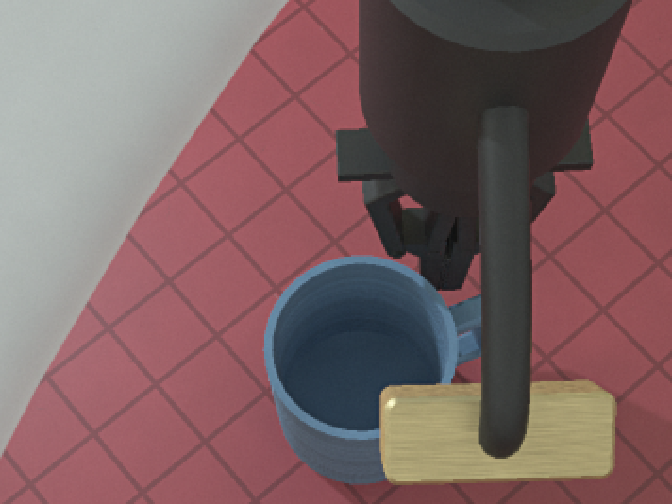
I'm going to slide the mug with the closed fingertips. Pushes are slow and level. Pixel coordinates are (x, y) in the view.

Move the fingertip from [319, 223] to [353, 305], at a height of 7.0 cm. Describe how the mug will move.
It slides along with almost no turn.
